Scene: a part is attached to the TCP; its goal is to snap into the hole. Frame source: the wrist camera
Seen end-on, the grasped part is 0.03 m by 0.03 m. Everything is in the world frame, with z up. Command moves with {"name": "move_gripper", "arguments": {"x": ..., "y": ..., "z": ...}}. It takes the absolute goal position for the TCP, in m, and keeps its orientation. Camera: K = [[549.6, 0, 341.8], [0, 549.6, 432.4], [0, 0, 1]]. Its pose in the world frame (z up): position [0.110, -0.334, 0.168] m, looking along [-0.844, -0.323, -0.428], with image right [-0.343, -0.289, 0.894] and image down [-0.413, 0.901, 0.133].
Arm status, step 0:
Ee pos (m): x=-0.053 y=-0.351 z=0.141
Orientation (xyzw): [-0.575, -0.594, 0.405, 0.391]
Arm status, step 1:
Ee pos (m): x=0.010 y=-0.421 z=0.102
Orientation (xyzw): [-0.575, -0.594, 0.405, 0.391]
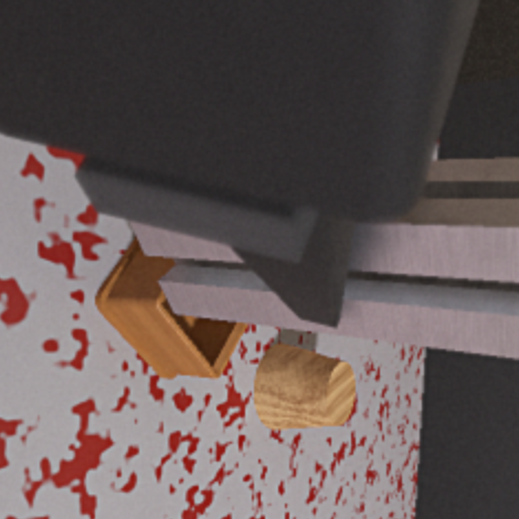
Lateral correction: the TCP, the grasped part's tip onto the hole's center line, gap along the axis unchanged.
{"name": "move_gripper", "arguments": {"x": -0.015, "y": -0.418, "z": 0.102}}
